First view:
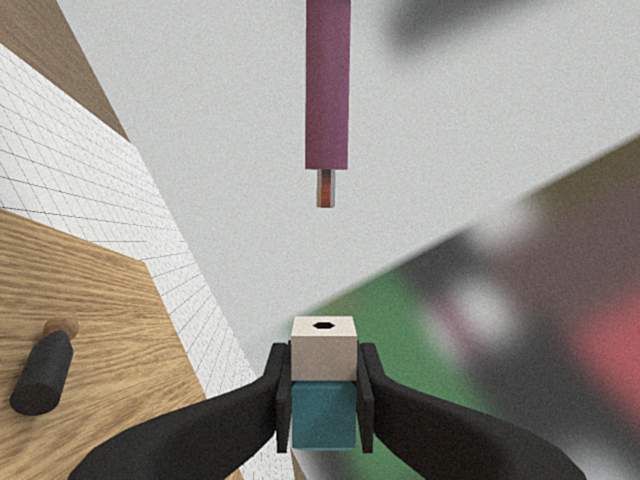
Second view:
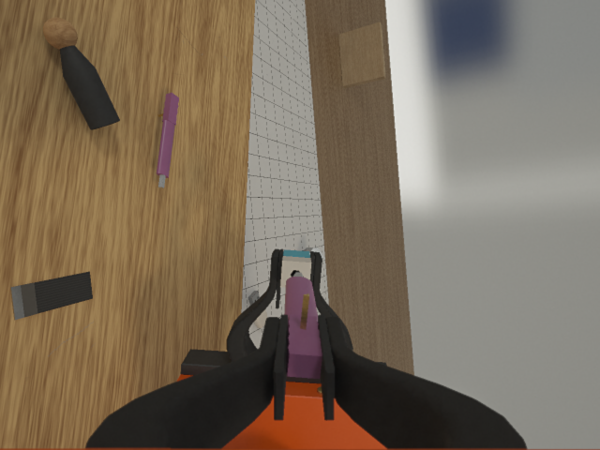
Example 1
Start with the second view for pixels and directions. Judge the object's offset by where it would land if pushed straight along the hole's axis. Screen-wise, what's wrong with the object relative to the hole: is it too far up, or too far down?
It's too far up on the screen.
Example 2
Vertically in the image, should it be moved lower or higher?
Lower
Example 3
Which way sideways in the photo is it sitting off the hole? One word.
right
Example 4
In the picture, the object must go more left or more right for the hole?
More left
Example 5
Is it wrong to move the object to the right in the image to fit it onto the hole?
Yes
